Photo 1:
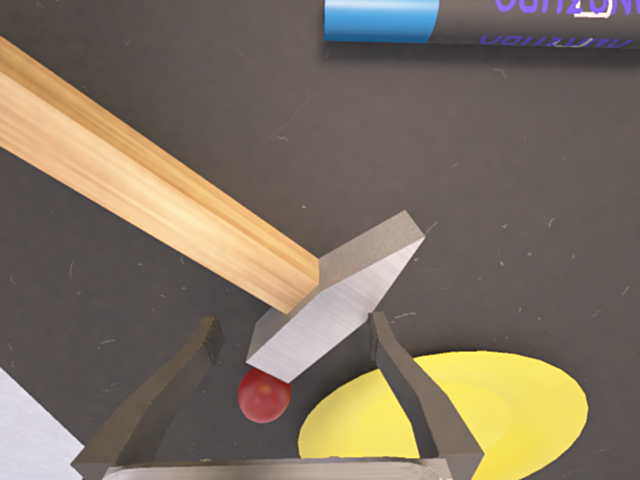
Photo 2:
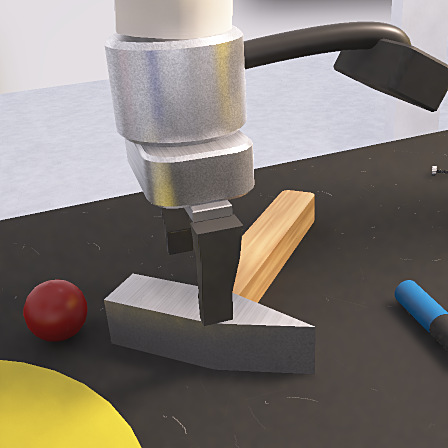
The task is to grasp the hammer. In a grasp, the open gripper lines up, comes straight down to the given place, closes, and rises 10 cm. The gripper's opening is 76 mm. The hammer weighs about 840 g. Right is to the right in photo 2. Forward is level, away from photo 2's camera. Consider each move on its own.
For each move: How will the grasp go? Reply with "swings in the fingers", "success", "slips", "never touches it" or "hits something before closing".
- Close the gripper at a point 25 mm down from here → hits something before closing
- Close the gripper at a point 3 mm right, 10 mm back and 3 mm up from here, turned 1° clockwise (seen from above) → never touches it
